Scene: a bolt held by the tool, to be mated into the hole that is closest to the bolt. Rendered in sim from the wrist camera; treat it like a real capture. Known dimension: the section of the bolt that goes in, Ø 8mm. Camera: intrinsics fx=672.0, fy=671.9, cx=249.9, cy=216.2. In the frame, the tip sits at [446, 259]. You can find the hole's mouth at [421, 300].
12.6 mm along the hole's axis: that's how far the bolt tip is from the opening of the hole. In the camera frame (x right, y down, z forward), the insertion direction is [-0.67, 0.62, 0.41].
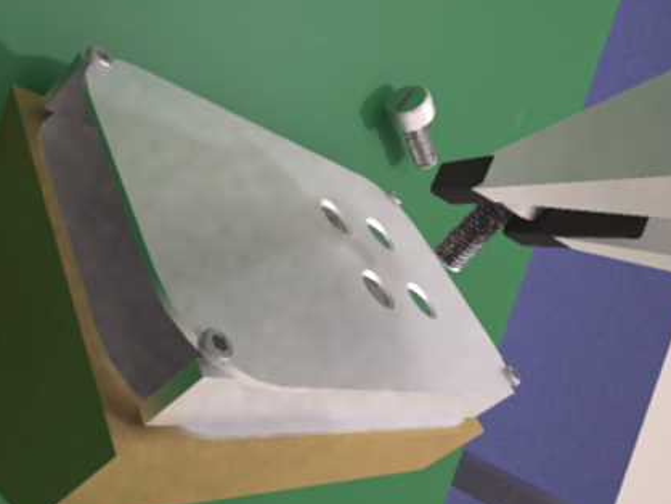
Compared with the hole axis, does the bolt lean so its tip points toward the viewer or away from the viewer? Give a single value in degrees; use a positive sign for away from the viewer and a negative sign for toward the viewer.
+7.8
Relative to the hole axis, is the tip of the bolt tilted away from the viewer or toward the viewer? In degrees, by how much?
away, 7.8°
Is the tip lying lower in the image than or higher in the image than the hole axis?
higher
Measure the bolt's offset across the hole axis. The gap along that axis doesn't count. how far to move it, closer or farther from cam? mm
farther, 4.7 mm
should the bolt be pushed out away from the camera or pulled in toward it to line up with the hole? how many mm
pushed out away from the camera, 4.7 mm
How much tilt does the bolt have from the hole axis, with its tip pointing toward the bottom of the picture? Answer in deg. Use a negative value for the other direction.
+8.3
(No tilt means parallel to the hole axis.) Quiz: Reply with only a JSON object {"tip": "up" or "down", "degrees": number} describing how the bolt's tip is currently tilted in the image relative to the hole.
{"tip": "down", "degrees": 8.3}
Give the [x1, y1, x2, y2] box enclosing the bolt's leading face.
[433, 248, 459, 271]
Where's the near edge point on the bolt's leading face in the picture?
[441, 263]
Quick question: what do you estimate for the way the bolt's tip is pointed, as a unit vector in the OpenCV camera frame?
[-0.51, 0.71, 0.48]
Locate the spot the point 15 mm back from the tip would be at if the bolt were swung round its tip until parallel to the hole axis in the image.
[497, 220]
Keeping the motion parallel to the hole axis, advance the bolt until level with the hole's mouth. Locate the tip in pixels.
[406, 290]
